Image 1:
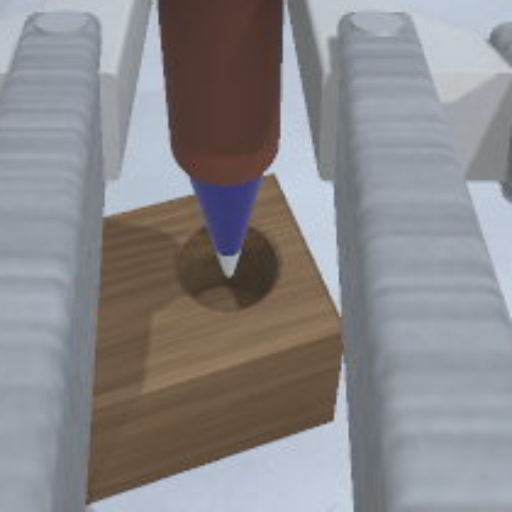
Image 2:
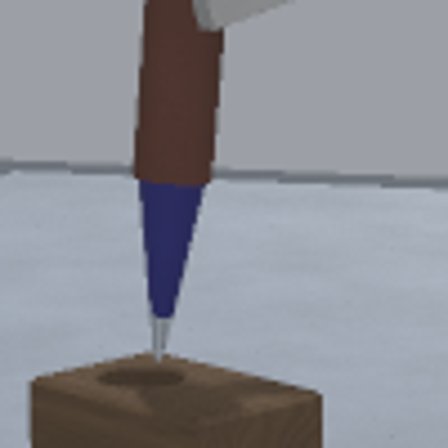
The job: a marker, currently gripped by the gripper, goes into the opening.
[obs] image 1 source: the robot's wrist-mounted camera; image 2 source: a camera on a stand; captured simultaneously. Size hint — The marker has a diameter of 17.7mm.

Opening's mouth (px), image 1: (227, 261)
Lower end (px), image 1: (228, 272)
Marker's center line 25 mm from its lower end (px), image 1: (226, 196)
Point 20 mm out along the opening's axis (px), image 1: (228, 195)
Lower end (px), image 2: (158, 359)
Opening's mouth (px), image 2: (139, 375)
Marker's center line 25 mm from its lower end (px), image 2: (166, 249)
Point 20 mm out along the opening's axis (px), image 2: (139, 288)
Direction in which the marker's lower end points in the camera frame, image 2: [-0.06, 0.96, 0.28]
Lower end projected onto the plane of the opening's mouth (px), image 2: (158, 373)
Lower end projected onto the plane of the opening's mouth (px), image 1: (228, 282)
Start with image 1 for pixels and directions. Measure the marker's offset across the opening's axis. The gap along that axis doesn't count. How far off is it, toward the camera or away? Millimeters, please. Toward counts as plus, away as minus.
+5 mm
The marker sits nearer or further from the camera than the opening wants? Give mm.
Nearer, 5 mm.
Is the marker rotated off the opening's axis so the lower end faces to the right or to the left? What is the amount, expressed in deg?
1.3° right
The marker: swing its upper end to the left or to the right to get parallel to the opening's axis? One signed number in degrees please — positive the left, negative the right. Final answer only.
-1.3
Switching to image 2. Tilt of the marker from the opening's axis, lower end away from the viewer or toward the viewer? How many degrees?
0.6° toward
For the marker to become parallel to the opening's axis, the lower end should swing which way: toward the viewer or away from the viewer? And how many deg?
0.6° away
